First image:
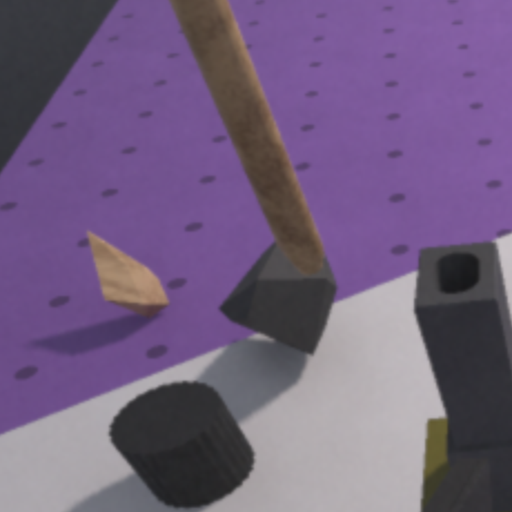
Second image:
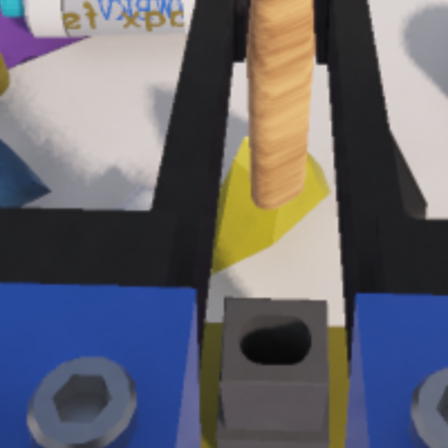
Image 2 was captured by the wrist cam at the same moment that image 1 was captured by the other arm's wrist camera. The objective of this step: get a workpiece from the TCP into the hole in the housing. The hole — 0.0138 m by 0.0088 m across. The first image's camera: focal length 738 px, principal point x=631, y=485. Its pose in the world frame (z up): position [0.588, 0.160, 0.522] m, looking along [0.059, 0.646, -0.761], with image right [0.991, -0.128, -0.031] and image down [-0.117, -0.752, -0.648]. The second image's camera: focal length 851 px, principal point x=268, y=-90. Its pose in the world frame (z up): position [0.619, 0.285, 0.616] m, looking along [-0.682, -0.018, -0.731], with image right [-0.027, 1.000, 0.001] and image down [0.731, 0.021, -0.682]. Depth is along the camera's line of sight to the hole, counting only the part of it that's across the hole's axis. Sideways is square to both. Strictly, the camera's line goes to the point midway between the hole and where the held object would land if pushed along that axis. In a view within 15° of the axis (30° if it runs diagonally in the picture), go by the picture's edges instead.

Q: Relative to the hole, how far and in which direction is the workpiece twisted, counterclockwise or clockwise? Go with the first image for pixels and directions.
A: It's twisted 29° counterclockwise.
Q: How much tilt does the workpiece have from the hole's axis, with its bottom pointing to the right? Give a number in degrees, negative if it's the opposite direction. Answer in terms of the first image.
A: 0
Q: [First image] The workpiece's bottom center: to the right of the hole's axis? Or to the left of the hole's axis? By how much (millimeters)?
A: 25 mm left
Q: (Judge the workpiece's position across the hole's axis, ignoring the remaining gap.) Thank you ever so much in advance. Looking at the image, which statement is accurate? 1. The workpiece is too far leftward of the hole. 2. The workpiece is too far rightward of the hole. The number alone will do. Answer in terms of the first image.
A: 1
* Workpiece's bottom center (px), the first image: x=308, y=264
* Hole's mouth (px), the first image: x=456, y=272
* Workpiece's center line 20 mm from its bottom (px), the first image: x=263, y=156
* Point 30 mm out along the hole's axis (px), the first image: x=416, y=107
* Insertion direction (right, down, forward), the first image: [0.03, 0.65, 0.76]
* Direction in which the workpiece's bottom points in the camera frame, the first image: [0.03, 0.65, 0.76]
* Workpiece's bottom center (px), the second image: x=277, y=197
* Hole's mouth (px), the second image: x=275, y=339
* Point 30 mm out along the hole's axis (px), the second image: x=276, y=281
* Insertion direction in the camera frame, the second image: [0.00, 0.68, 0.73]
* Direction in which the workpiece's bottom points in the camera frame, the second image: [0.00, 0.68, 0.73]
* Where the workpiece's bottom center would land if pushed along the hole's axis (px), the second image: x=277, y=206
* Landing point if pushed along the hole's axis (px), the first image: x=317, y=286
